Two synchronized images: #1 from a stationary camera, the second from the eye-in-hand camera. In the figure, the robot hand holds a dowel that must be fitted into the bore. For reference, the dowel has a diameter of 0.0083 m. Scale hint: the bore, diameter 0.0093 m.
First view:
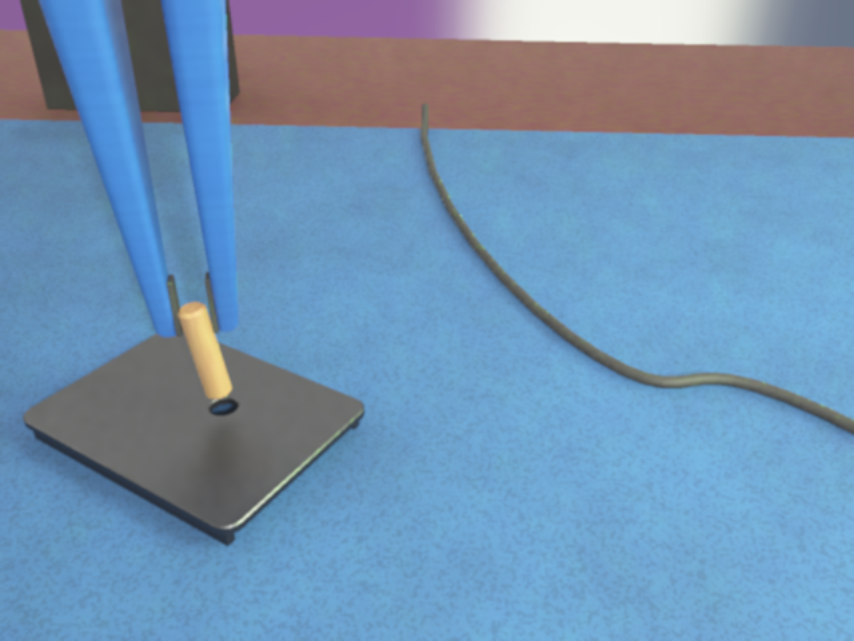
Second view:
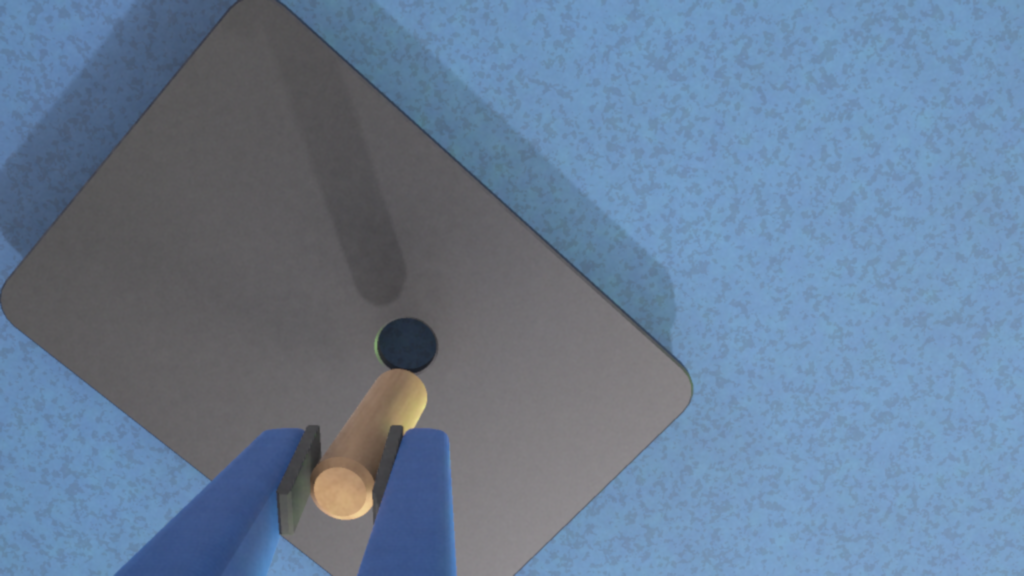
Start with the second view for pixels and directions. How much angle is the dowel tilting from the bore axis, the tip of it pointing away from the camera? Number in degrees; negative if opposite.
-2
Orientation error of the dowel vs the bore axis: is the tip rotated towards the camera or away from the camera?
Towards
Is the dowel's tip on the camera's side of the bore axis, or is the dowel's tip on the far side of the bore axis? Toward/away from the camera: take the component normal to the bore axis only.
Far side
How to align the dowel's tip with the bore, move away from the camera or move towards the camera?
Towards
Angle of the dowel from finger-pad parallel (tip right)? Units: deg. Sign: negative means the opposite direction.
7
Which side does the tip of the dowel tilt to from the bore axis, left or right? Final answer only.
Right
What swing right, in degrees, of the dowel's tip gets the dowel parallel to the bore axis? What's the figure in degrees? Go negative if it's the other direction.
-7
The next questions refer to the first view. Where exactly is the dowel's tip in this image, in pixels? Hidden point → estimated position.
(219, 392)
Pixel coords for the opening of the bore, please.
(223, 406)
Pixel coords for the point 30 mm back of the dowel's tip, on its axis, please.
(192, 313)
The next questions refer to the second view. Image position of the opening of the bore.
(406, 346)
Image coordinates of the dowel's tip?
(401, 393)
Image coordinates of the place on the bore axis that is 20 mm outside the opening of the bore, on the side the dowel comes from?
(392, 394)
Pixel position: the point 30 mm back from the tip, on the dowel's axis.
(344, 484)
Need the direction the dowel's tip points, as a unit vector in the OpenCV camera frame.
[0.12, -0.27, 0.96]
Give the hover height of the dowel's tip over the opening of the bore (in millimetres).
9 mm
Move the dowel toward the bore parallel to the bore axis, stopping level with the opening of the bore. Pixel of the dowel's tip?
(406, 372)
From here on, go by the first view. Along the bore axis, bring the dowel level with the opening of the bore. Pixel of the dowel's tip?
(223, 414)
